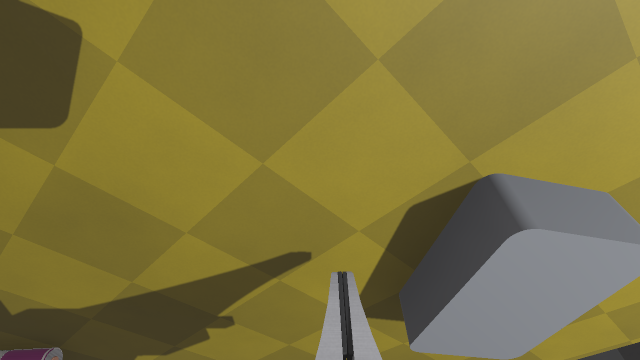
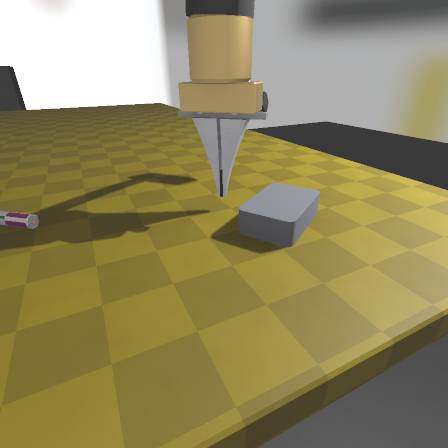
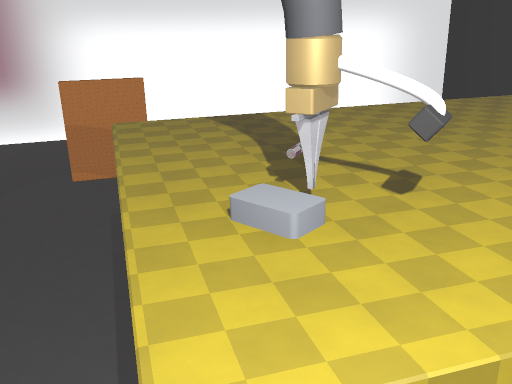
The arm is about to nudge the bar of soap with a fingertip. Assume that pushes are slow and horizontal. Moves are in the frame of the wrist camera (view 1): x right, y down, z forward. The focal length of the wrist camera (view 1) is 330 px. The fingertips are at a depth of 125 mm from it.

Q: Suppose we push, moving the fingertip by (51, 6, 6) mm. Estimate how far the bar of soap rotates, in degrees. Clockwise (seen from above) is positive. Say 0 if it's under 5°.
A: 0

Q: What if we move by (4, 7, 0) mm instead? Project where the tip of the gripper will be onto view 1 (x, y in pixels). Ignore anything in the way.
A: (351, 293)

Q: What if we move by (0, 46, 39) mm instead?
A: (336, 344)

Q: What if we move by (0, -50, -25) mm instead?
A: (347, 135)
